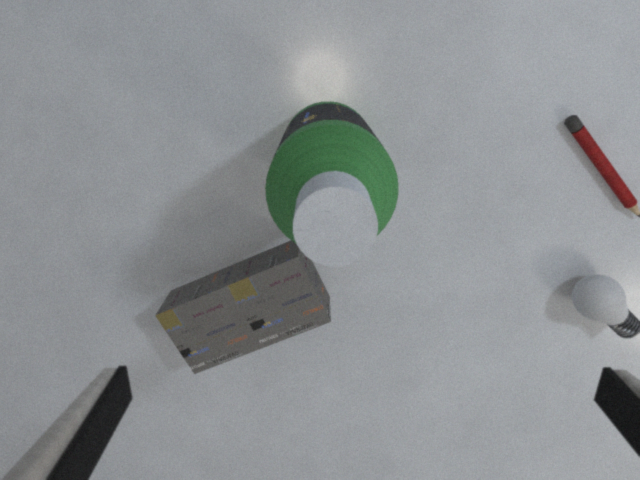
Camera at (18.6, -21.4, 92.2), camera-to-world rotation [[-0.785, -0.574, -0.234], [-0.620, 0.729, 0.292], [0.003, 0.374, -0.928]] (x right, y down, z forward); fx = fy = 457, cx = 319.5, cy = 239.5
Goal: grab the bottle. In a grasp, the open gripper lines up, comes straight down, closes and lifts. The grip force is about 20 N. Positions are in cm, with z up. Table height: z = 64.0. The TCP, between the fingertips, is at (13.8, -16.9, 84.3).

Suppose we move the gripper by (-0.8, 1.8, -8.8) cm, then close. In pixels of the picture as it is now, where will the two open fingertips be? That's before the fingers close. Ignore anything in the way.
(209, 275) and (453, 276)

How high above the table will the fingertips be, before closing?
11.5 cm

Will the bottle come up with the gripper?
No.

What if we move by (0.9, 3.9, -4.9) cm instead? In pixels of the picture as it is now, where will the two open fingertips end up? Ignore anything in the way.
(103, 347) and (402, 348)

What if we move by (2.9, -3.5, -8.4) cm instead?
(200, 114) and (486, 116)

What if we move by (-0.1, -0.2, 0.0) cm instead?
(137, 378) and (605, 380)

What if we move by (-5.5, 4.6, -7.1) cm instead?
(257, 406) and (496, 406)

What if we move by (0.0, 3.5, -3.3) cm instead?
(114, 383) and (443, 384)

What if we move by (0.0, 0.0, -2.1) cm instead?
(161, 327) and (551, 329)

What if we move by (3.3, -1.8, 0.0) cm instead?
(20, 228) and (559, 230)
